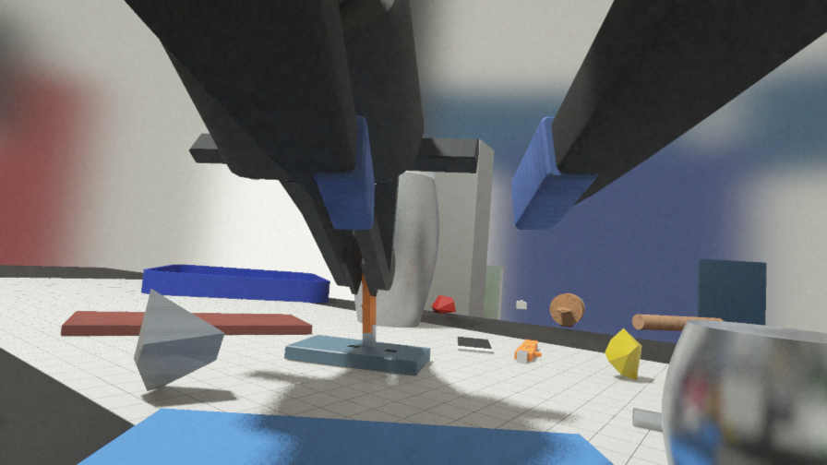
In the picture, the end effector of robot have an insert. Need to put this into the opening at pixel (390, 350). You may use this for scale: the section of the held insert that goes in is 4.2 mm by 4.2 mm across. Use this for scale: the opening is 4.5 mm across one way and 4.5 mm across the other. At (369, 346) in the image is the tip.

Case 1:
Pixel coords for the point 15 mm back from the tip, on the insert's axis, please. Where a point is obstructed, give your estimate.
(369, 307)
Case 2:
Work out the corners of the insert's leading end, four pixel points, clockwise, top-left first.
(362, 347), (365, 346), (376, 346), (372, 347)
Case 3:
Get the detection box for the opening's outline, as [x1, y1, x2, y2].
[383, 349, 397, 352]
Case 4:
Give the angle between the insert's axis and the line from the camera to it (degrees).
85.2
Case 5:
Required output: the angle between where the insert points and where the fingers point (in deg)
57.8
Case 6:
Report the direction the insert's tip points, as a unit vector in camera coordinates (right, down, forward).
[0.01, 0.99, -0.17]
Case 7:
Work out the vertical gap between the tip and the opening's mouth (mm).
1
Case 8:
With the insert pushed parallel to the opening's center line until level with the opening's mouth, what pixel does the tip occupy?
(369, 348)
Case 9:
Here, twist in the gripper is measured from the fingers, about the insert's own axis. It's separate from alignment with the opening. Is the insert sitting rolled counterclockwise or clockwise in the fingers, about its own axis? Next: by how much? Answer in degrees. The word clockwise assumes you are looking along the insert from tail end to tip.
Can't tell exactly from this view: probably between 15.0 deg clockwise and 28.0 deg counterclockwise. A closer look or another angle would help.
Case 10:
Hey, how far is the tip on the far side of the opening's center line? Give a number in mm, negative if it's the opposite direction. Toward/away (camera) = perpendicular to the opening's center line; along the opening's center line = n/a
+2
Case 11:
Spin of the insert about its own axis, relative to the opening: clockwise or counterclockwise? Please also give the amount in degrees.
Unclear from this view: somewhere between 19.0 deg clockwise and 25.0 deg counterclockwise. I'd look again from closer, or from another side.
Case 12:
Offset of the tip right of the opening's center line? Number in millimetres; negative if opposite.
-8
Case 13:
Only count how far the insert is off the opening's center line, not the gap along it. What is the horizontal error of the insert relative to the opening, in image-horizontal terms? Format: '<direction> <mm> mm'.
left 8 mm
